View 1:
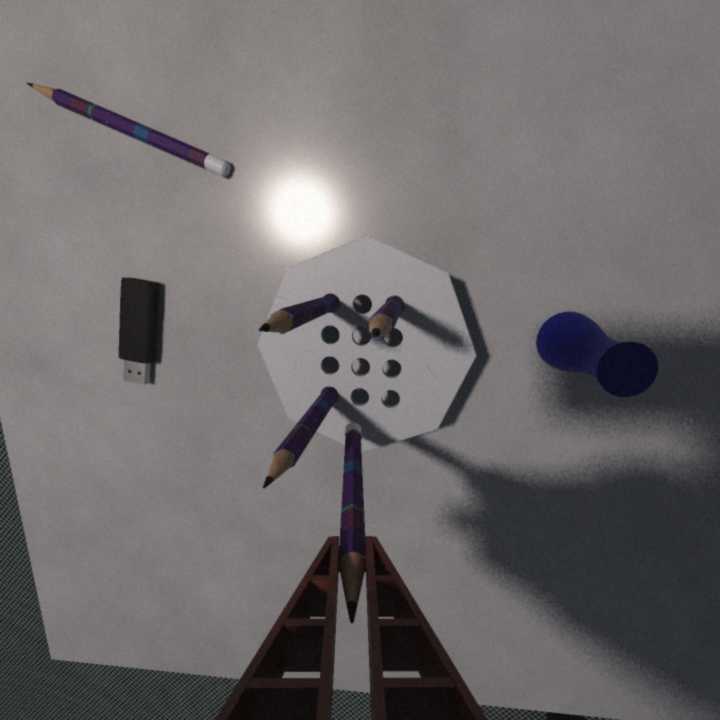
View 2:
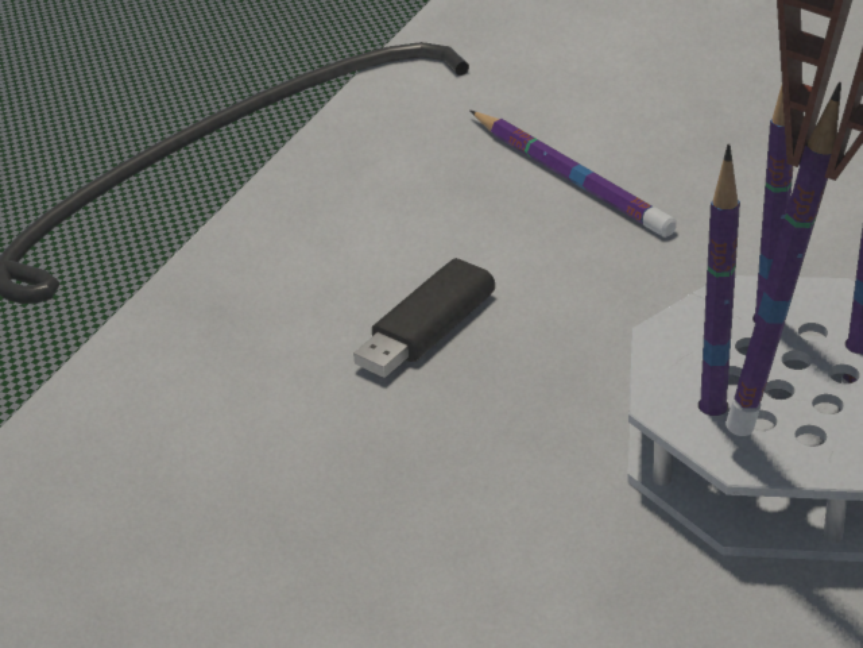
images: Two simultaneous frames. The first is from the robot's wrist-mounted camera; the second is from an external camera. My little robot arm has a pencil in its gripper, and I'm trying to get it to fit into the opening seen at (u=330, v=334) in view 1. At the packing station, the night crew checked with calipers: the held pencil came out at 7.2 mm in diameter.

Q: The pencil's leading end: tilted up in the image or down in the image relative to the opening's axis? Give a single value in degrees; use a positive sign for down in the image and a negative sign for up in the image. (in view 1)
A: +1

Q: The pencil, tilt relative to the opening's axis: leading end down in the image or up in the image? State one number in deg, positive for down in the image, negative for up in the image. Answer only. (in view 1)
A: +1

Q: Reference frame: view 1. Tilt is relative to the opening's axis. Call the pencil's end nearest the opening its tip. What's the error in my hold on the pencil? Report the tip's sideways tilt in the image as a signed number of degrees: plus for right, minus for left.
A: -8°

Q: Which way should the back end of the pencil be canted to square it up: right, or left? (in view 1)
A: It should be canted left.

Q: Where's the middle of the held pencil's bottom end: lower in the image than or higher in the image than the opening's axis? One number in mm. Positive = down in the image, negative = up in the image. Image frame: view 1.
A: +39.6

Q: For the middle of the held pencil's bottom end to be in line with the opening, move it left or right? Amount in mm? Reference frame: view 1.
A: 10.8 mm left

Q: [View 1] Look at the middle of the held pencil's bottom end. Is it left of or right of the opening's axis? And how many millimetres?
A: 10.8 mm right
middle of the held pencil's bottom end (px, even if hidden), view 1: [353, 429]
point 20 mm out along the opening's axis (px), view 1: [319, 342]
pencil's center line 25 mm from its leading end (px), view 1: [352, 452]
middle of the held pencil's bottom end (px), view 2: [739, 428]
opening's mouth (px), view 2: [749, 346]
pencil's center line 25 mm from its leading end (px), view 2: [760, 357]
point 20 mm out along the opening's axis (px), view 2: [754, 289]
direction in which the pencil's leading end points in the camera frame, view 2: [-0.08, 0.74, 0.66]
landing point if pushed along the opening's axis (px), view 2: [737, 448]
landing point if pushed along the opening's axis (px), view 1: [355, 423]
